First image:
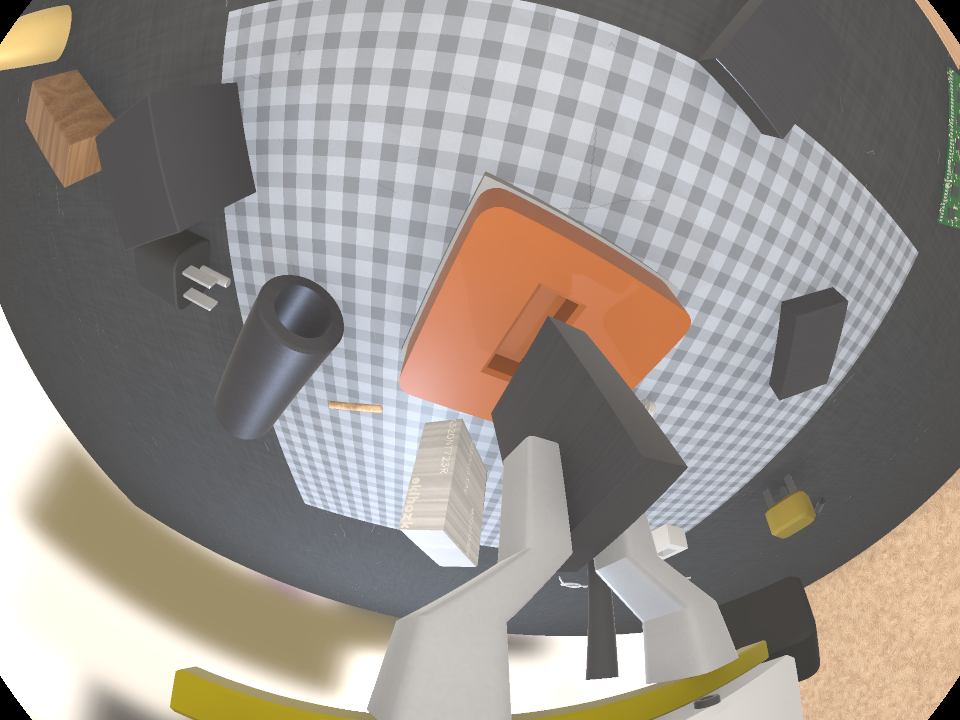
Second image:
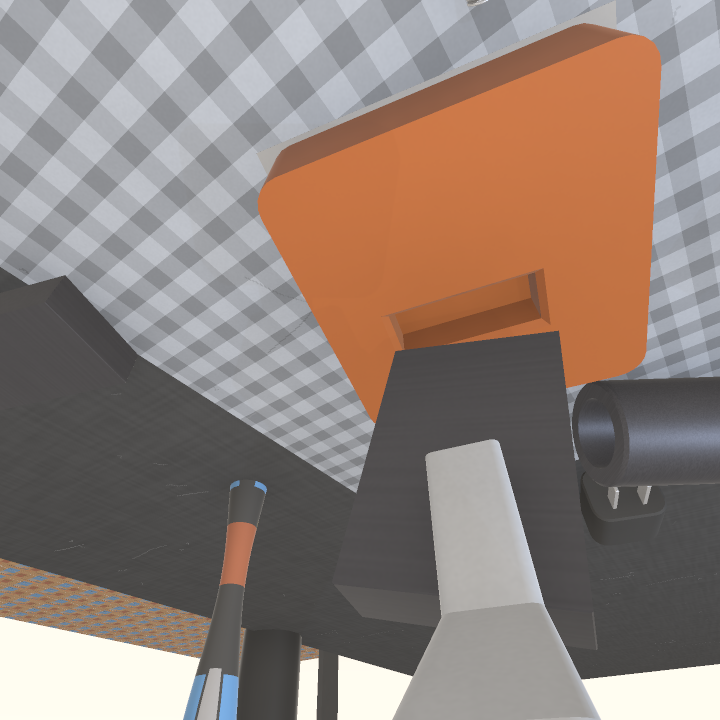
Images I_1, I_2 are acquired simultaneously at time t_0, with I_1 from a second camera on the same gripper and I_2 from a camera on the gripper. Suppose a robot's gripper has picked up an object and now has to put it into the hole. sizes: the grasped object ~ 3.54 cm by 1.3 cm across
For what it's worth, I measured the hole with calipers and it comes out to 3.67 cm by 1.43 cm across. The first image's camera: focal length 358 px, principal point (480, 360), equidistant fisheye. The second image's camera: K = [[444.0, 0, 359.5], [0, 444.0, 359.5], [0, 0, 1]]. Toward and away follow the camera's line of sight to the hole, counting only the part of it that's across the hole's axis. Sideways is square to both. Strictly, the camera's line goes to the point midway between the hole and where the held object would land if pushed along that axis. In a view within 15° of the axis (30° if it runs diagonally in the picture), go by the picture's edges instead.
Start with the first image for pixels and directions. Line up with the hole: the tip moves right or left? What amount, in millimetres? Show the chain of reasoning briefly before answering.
Tip at (536, 374), hole at (530, 340)
Gap along the axis ≈ 16.0 mm
Pushed straight in, it lands at (531, 340)
Its miss has a component of 0.5 px right
Scale that way ≈ 3.03 px/mm
Offset = 0.5 / 3.03 = 0.2 mm
Answer: Left, 0.2 mm
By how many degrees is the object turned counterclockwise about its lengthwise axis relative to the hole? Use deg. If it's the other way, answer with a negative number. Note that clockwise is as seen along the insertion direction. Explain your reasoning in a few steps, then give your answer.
Across its tip, its midline runs from (509, 418) to (566, 323)
Matched to the hole, that would run from (509, 418) to (566, 323)
So it's rolled about 0°
Answer: 0
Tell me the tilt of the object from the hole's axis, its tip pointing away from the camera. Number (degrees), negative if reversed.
9
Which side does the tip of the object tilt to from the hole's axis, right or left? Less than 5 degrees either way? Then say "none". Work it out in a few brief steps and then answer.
Tip at (536, 374)
50 mm back along its center line: (598, 512)
If it were straight, that would be at (557, 538)
The difference has a component of 42.2 px right
At about 4.97 px/mm, that's 42.2 / 4.97 = 8.5 mm
Its rear end leans asin(8.5 / 50) = 10° that way, so its tip points left
Answer: Left
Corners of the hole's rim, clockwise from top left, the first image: (541, 288), (580, 307), (521, 383), (486, 370)
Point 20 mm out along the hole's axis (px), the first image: (537, 383)
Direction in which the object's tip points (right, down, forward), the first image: [-0.12, -0.50, 0.86]
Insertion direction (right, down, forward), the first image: [0.01, -0.66, 0.75]
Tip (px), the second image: (477, 362)
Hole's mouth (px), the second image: (466, 321)
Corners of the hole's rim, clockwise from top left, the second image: (388, 320), (537, 275), (543, 322), (405, 359)
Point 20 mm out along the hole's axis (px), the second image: (481, 374)
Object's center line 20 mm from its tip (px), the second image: (471, 431)
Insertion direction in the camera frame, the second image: [0.01, -0.66, 0.75]
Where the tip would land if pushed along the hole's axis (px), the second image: (465, 320)
